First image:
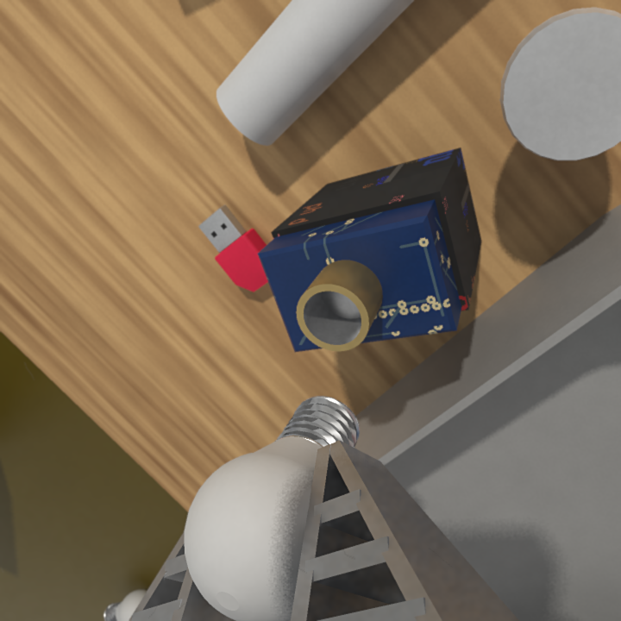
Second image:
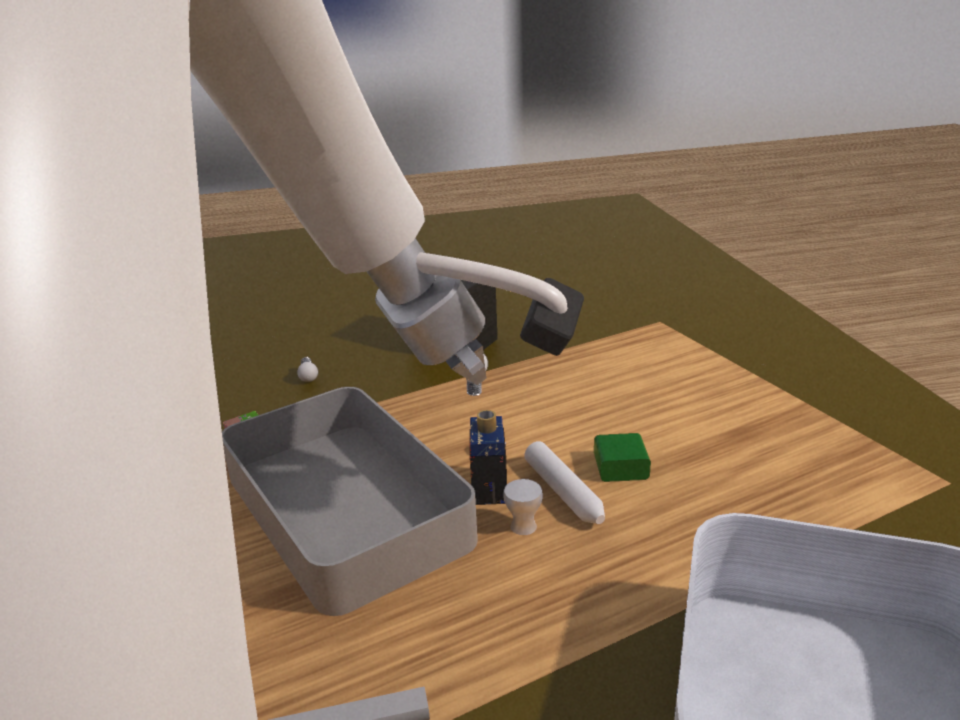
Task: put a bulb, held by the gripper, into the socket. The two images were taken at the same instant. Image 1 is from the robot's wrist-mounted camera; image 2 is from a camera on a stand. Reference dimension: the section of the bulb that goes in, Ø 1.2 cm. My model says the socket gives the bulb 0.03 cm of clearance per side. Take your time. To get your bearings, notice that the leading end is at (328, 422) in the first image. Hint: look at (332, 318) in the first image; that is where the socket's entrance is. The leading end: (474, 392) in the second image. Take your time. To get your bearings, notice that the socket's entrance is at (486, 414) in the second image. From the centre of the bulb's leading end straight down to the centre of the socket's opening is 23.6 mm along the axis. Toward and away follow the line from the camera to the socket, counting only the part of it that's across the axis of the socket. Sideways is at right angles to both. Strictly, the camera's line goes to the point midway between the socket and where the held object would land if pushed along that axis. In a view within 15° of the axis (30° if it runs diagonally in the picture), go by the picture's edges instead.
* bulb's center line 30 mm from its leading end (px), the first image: (251, 559)
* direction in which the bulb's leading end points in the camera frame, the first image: [0.36, -0.42, 0.83]
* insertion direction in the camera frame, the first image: [0.32, -0.45, 0.83]
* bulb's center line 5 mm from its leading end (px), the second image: (474, 387)
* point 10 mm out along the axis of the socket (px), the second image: (485, 404)
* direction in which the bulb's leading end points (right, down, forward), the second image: [0.01, 0.90, 0.44]
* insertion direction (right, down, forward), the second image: [0.04, 0.88, 0.46]
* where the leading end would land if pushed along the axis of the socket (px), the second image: (475, 417)
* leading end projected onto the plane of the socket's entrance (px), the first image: (361, 353)
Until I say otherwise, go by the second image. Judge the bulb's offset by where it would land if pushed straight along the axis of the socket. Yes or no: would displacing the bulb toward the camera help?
No
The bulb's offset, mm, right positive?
-9.0 mm
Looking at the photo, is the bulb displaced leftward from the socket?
Yes
